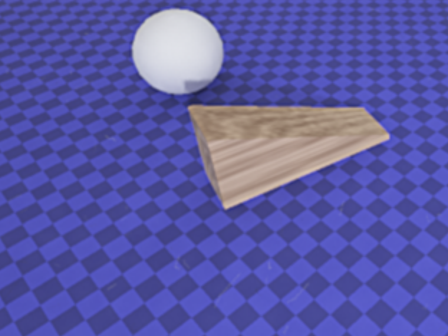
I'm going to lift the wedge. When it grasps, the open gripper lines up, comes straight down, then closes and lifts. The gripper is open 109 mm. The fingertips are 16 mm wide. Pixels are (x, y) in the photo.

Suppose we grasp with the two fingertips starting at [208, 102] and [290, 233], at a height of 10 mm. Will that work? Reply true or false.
true
